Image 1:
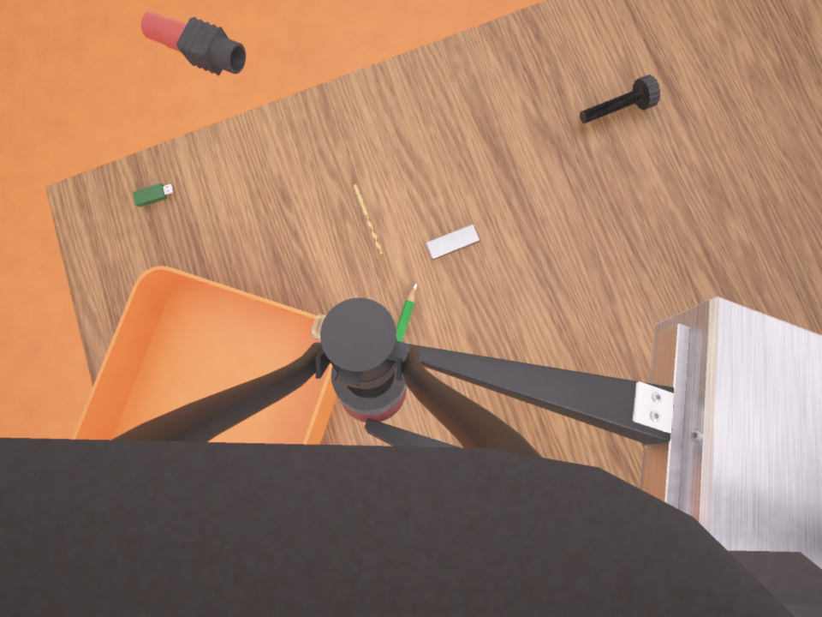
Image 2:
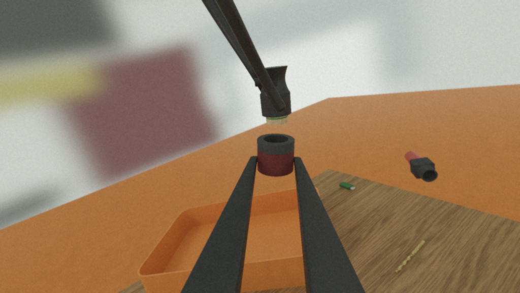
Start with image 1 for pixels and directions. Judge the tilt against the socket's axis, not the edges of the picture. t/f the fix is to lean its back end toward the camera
false
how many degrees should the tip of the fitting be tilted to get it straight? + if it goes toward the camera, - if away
+6°
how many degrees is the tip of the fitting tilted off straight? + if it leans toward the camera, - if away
-6°
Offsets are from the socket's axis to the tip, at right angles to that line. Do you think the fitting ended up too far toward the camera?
No
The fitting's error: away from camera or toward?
Away from the camera.
